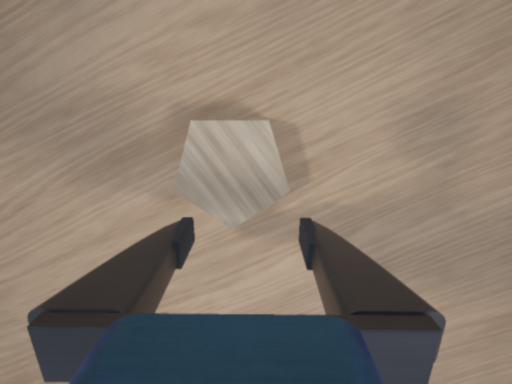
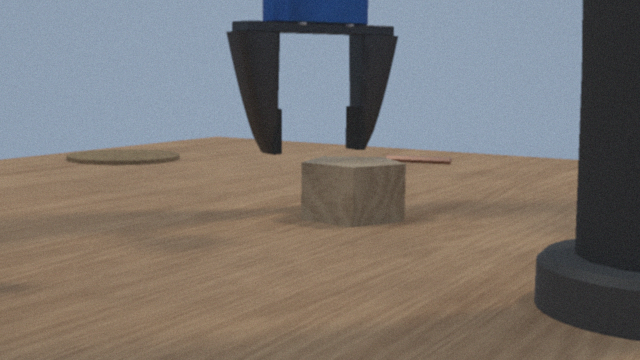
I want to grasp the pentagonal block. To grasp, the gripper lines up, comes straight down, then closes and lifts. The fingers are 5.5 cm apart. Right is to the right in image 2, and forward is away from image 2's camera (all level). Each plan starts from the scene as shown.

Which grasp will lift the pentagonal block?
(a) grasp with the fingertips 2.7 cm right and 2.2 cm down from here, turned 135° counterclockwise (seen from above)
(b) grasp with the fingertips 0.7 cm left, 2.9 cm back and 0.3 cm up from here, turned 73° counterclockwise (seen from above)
(a)

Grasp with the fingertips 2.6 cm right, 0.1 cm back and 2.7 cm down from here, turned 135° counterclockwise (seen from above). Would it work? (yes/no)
yes

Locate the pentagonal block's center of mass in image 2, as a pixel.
[353, 189]

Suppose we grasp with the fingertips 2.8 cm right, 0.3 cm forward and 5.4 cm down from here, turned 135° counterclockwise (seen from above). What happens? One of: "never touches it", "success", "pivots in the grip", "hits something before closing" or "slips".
hits something before closing

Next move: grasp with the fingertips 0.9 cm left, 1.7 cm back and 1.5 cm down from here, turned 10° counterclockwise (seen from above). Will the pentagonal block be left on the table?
Yes.

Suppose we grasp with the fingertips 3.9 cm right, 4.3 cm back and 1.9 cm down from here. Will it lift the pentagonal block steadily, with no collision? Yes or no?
Yes

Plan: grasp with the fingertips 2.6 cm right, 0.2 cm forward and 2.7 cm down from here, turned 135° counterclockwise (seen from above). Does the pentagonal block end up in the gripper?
Yes.

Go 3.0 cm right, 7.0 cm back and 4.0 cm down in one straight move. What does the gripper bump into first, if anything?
The pentagonal block
